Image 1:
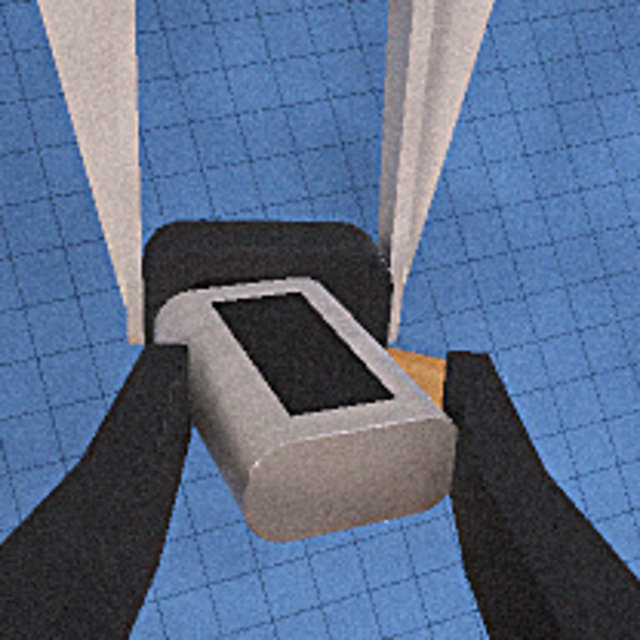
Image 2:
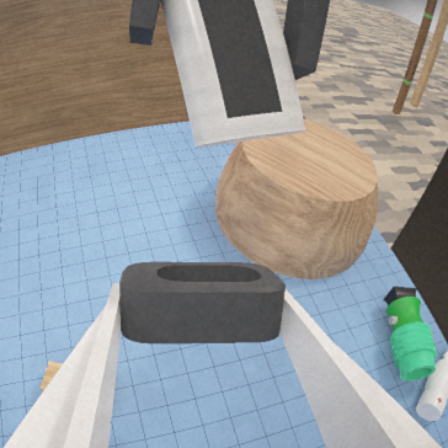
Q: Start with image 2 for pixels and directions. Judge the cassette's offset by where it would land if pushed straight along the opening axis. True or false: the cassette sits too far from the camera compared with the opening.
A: False
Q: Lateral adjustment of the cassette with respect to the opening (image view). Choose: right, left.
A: Left
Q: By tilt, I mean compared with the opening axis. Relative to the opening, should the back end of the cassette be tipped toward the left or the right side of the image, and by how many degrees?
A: Toward the right side, 12 degrees
